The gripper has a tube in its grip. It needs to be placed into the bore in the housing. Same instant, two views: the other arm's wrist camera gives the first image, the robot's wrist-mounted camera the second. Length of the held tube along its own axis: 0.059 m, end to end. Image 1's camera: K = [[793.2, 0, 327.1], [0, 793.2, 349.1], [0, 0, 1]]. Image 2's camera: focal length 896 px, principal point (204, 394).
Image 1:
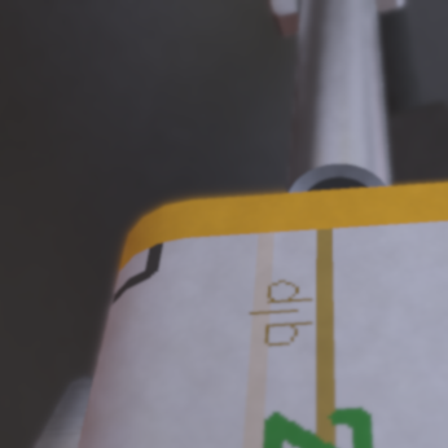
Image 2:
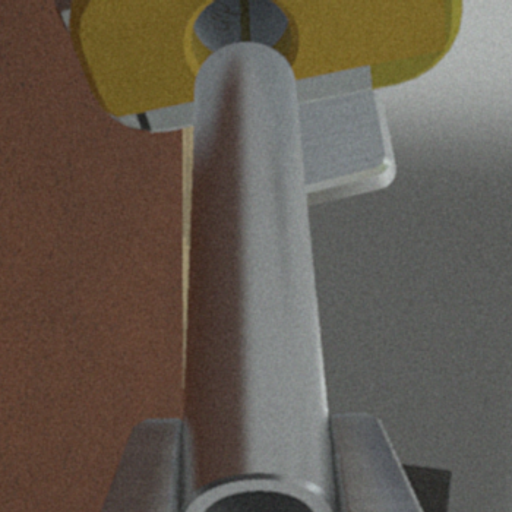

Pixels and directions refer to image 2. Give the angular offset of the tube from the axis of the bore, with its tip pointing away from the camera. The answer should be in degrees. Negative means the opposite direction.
+4
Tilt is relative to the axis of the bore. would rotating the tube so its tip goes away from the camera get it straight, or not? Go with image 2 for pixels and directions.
no
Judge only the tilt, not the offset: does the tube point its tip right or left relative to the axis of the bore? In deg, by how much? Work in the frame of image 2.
0 deg
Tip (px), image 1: (339, 210)
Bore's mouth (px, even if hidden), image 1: (337, 270)
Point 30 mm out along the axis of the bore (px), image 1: (334, 100)
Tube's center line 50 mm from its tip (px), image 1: (338, 14)
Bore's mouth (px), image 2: (241, 44)
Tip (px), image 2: (245, 89)
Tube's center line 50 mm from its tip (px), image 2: (255, 429)
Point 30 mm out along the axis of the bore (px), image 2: (247, 213)
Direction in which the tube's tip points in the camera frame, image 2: [0.01, -0.76, 0.65]
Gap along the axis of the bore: 9 mm
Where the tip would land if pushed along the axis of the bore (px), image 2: (243, 42)
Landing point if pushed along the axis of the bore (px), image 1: (340, 271)
